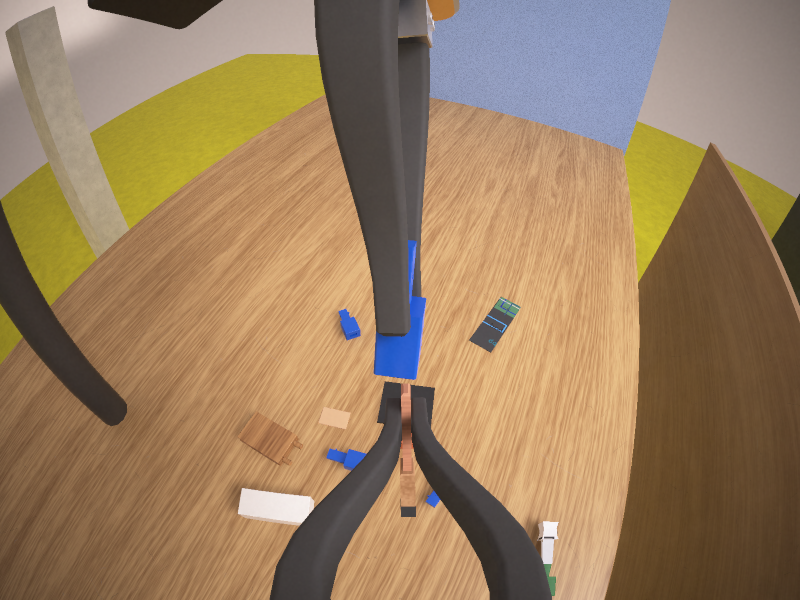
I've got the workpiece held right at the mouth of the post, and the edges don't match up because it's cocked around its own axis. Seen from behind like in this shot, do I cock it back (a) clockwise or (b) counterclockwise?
b

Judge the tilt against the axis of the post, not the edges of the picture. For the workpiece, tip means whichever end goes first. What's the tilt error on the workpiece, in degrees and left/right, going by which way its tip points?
6° left

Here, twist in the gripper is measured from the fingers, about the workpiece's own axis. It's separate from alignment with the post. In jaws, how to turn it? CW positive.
+3°

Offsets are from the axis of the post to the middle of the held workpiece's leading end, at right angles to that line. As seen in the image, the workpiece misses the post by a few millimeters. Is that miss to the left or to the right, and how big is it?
To the left, 3 mm

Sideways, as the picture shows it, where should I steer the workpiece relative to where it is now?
Further right
